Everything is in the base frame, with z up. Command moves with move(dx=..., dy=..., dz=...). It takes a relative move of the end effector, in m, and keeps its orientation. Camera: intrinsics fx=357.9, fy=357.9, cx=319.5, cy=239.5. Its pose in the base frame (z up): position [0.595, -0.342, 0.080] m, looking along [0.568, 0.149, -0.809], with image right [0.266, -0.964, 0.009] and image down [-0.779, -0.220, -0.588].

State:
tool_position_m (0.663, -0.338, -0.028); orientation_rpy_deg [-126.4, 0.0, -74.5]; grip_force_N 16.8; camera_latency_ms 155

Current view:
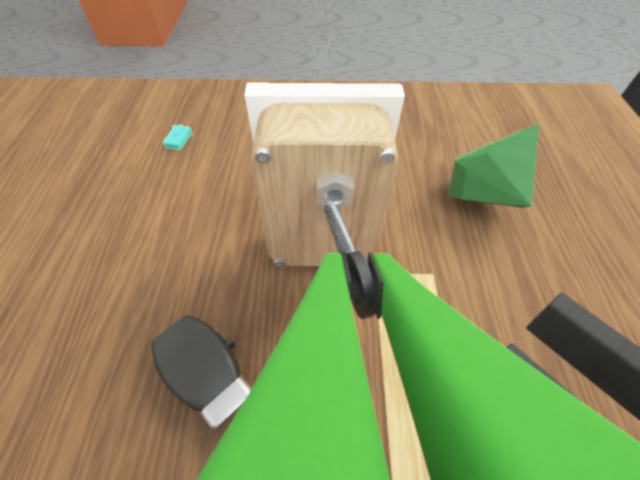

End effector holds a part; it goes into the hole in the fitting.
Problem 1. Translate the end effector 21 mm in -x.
move(dx=-0.021, dy=0.000, dz=0.000)

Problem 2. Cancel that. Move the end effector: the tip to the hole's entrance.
move(dx=0.002, dy=-0.001, dz=0.004)
